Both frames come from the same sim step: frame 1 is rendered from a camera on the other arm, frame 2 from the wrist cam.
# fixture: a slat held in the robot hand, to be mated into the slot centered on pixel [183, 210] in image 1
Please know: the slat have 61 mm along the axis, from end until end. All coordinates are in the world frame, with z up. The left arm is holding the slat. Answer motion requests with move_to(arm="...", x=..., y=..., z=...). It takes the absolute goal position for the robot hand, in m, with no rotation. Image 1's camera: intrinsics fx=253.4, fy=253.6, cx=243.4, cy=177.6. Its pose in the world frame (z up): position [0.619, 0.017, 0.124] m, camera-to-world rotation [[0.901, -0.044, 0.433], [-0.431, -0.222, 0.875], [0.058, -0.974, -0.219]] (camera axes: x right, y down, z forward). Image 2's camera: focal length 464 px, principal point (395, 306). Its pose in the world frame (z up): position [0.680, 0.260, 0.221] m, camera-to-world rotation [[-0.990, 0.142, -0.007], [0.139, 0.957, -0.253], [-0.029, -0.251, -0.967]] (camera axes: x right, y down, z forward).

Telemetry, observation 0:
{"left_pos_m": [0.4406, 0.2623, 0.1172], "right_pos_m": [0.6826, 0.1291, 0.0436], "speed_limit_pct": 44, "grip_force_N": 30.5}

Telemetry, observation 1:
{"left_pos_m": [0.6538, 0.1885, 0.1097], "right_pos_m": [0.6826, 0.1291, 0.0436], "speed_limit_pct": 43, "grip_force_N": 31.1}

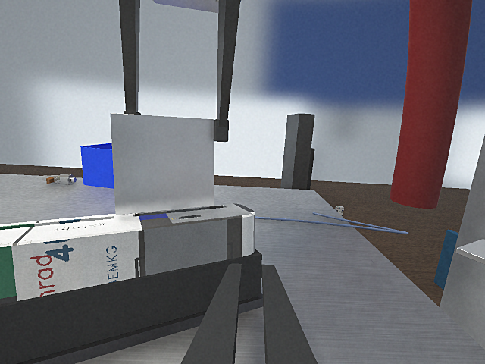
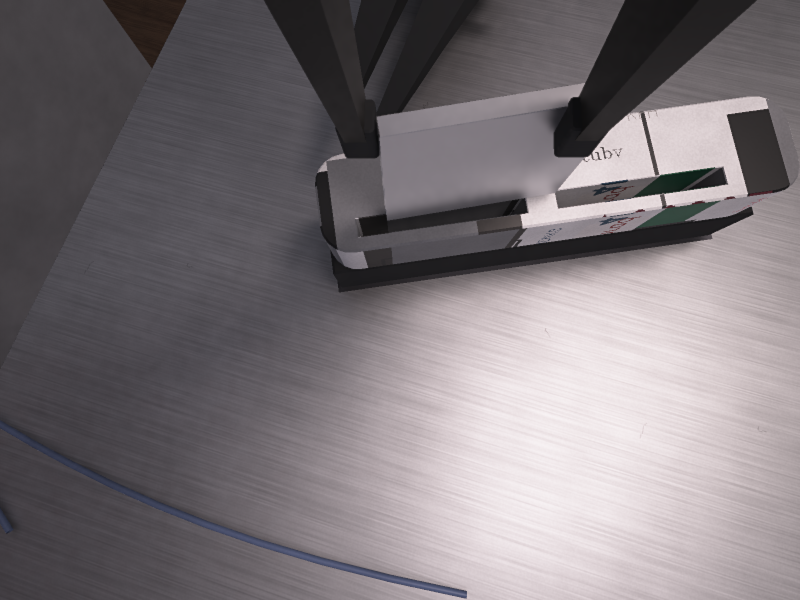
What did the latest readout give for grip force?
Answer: 31.1 N
